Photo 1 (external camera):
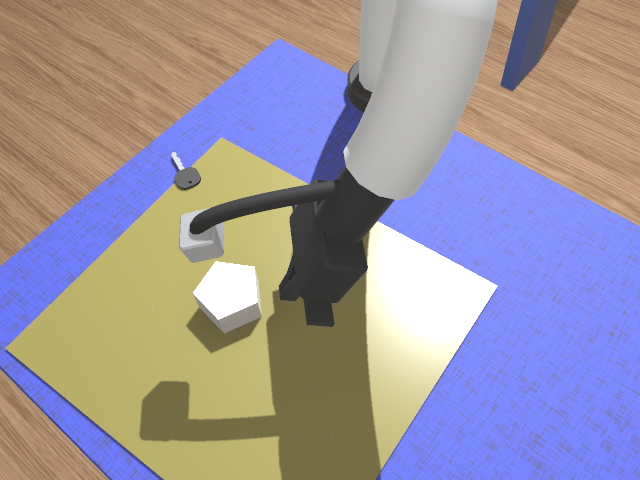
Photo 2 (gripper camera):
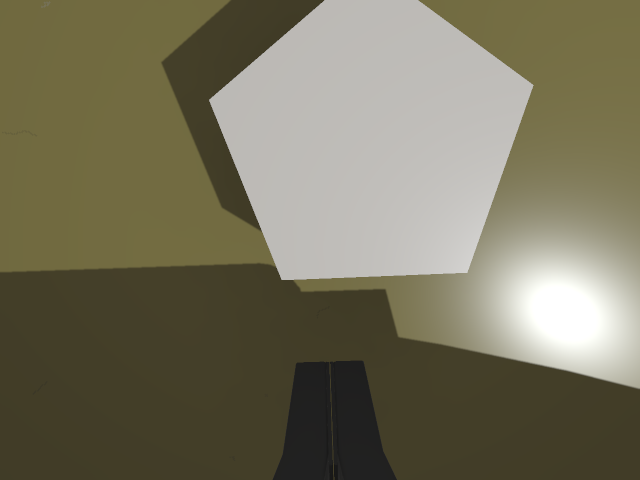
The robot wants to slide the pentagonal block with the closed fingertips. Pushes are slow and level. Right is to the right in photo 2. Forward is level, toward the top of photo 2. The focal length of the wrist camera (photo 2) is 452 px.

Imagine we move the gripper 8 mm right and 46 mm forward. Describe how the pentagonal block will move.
It slides along with almost no turn.

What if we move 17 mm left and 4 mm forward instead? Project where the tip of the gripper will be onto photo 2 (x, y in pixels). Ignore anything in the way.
(260, 366)

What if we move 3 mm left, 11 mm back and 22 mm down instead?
(318, 379)

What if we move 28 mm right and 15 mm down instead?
(432, 355)

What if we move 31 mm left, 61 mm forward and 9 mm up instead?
(173, 121)

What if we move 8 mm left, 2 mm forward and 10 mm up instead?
(295, 396)

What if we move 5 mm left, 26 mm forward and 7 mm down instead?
(311, 270)

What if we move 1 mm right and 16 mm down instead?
(332, 352)
